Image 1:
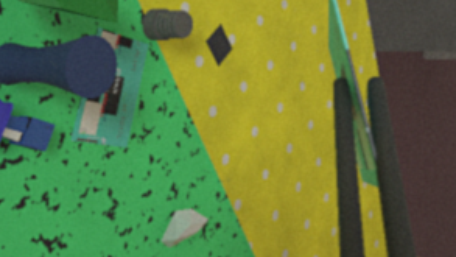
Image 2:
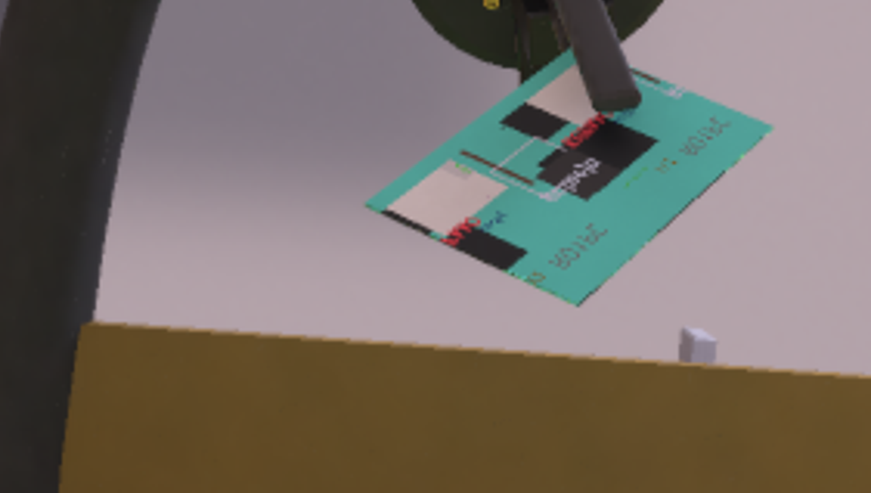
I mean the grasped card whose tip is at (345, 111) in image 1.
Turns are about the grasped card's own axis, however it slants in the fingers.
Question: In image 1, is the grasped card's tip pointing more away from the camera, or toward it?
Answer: away
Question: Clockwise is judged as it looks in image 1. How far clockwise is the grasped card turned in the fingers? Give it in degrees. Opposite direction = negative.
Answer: -12
